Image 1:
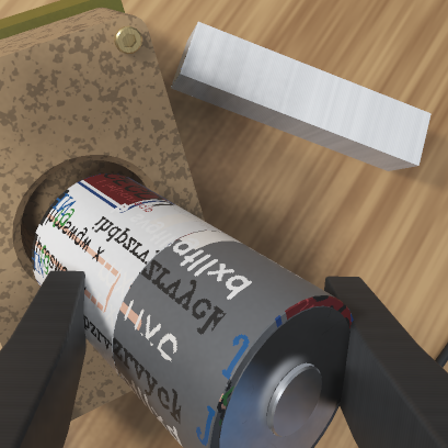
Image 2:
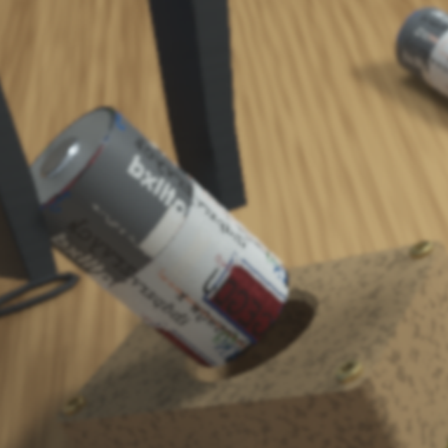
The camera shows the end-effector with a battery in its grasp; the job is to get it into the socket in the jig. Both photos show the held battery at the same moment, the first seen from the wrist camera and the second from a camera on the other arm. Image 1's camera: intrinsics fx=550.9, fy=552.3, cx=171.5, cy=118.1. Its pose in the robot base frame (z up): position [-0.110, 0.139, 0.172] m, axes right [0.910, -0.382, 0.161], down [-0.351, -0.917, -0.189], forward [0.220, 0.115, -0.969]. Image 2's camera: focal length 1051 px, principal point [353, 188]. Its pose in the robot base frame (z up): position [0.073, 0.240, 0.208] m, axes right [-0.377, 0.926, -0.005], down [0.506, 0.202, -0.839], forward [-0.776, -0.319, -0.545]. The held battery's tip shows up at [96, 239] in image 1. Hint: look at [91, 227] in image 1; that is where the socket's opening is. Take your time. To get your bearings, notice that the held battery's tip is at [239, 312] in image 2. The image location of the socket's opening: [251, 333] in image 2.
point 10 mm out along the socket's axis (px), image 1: [99, 245]
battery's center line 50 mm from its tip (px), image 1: [242, 356]
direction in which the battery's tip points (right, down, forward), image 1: [-0.60, -0.23, 0.77]
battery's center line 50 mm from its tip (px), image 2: [97, 189]
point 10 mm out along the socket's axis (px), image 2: [233, 302]
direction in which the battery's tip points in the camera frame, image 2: [0.60, 0.63, 0.49]
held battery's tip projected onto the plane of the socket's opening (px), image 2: [251, 333]
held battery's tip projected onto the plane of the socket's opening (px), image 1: [91, 227]
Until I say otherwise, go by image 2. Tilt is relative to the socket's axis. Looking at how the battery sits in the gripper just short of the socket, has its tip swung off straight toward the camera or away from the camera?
Its tip has swung 8° away from the camera.
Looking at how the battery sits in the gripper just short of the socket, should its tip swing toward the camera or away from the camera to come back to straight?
Its tip should swing 8° toward the camera.
